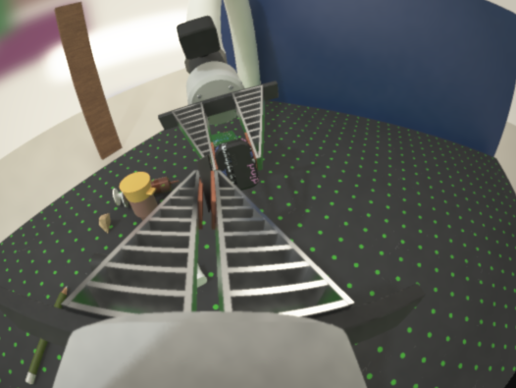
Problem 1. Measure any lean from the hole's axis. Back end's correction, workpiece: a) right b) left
a
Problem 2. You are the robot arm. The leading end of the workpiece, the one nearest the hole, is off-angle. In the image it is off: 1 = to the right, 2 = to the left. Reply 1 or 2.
1
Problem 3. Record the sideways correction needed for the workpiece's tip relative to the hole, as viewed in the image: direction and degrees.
Left, 4°
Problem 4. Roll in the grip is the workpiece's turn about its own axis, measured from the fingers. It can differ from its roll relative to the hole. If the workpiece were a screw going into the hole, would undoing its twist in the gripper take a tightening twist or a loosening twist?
It would take a tightening twist of 13 degrees.
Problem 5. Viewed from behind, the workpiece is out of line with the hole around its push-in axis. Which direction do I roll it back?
Counterclockwise
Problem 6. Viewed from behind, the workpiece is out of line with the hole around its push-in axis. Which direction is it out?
Clockwise
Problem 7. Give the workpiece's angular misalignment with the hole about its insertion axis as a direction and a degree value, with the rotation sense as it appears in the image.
clockwise 3 deg
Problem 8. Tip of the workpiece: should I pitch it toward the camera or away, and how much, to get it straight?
Toward, 8°
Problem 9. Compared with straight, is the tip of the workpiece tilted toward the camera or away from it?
The tip is tilted 8° away from the camera.
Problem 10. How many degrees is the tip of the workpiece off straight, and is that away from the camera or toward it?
8°, away from the camera
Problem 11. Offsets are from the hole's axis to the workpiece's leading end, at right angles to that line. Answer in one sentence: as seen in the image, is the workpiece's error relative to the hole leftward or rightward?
Its error is leftward.
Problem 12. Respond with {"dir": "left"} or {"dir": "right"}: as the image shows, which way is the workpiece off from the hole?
{"dir": "left"}
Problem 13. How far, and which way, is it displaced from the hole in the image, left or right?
13.5 mm left
